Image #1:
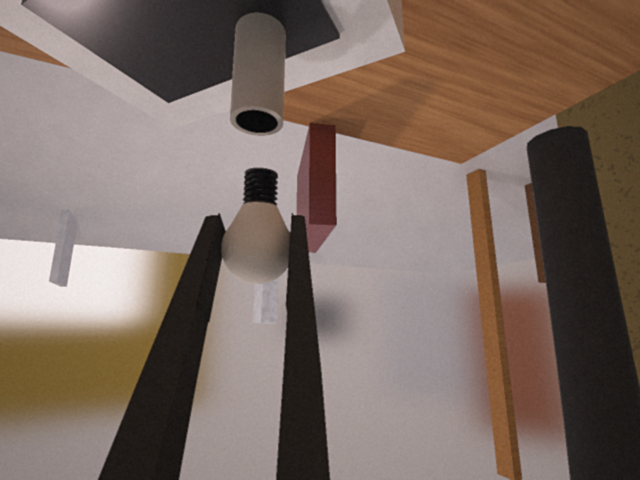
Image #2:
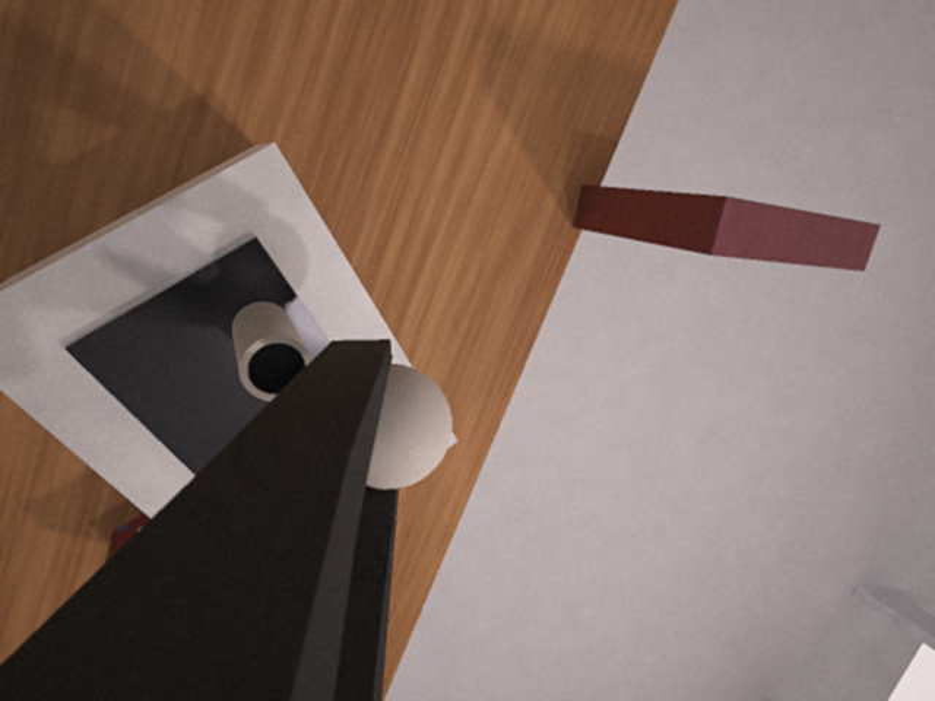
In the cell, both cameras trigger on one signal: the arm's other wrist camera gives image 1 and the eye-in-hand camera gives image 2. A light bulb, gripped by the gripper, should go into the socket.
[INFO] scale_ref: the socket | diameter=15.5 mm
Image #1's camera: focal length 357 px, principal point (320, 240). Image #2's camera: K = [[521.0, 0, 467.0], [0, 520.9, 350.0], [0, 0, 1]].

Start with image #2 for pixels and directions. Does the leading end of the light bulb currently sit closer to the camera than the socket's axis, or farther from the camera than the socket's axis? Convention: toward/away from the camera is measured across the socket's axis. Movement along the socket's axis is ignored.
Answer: farther
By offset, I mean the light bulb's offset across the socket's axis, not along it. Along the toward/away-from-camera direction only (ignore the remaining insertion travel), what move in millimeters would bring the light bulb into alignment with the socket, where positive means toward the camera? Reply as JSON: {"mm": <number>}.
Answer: {"mm": 5.3}
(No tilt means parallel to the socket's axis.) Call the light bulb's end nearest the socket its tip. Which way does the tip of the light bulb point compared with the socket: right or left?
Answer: Left
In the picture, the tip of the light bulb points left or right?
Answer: left
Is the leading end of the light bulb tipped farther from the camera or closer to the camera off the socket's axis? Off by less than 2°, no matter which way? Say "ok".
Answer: closer
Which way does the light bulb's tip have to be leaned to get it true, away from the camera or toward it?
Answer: Away
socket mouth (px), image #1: (256, 122)
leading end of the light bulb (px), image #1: (261, 172)
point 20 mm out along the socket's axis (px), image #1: (254, 172)
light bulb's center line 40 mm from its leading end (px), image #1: (257, 271)
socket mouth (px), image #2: (277, 369)
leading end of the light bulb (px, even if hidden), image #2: (346, 376)
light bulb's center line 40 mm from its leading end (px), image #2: (407, 444)
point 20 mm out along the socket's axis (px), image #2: (287, 397)
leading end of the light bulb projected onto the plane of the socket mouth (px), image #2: (335, 360)
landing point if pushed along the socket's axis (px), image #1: (262, 144)
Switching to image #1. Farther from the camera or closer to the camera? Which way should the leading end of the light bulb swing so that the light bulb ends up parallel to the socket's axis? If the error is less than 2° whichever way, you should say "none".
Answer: farther
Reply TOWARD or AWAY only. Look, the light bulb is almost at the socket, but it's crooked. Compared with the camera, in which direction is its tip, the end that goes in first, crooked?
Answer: TOWARD
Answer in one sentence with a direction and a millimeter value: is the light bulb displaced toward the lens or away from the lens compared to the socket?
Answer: It is displaced 16.2 mm away from the lens.
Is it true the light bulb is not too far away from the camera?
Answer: No
